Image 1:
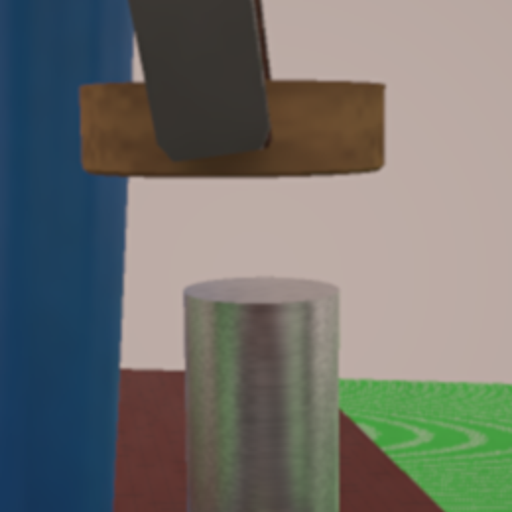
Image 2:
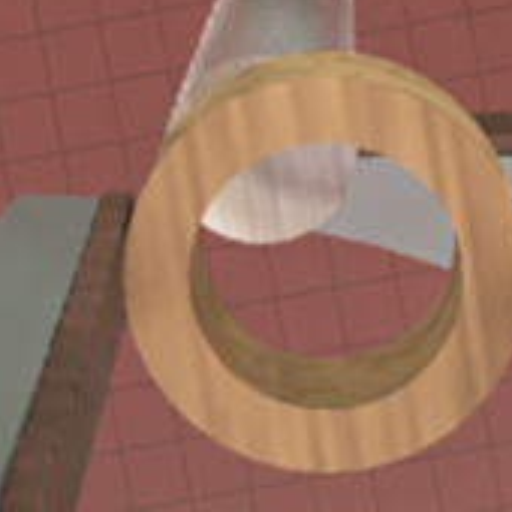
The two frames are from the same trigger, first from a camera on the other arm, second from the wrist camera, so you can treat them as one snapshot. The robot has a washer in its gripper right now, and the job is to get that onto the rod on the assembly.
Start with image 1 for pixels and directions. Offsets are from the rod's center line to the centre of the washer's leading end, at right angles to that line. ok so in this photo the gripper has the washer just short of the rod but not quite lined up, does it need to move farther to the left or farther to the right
farther to the right
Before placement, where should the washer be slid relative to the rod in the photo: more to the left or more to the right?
It should be slid more to the right.
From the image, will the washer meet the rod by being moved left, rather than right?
No
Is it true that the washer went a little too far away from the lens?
No
